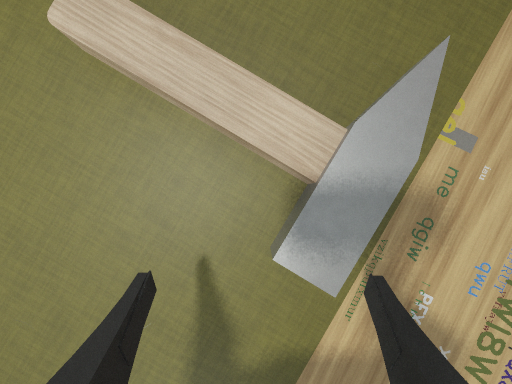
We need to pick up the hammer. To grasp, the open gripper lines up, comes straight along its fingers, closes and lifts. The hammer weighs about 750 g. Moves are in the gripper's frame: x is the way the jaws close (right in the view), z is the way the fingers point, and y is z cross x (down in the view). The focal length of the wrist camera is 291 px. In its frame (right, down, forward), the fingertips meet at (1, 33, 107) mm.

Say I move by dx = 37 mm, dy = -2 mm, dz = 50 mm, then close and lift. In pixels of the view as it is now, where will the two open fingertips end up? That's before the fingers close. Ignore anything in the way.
(257, 197) and (413, 199)

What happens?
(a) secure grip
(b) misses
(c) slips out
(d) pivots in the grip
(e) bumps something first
a
